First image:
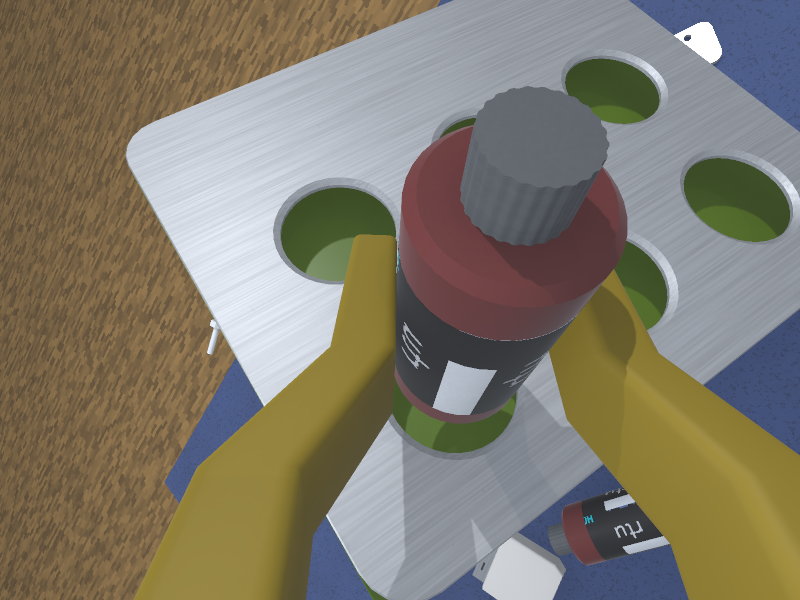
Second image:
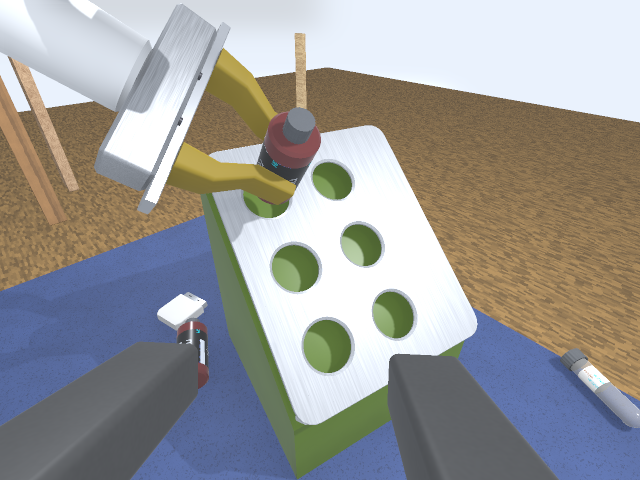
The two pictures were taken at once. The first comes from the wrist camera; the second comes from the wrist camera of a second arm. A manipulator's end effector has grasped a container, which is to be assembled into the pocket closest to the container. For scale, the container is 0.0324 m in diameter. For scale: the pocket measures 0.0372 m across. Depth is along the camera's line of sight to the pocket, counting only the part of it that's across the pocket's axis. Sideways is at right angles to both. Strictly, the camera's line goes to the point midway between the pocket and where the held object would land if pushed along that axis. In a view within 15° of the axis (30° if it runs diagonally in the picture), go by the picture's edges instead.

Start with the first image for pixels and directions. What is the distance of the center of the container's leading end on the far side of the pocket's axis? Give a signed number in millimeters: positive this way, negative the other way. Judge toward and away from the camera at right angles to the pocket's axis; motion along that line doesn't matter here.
0.6
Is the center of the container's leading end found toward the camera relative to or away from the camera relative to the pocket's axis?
Away
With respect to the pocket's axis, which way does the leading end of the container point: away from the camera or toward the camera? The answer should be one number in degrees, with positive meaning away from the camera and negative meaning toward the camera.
0
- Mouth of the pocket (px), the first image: (452, 383)
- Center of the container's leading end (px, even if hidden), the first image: (455, 361)
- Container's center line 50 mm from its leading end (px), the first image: (493, 259)
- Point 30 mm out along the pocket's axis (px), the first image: (469, 343)
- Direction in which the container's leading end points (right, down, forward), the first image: [-0.04, 0.45, 0.89]
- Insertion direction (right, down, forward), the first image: [-0.04, 0.45, 0.89]
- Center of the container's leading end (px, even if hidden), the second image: (272, 186)
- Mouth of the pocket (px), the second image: (267, 195)
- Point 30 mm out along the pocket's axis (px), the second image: (275, 176)
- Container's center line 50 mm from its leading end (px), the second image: (289, 148)
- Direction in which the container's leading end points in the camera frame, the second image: [-0.32, 0.34, 0.88]
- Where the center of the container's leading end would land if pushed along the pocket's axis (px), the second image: (269, 195)
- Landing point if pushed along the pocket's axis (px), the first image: (448, 379)
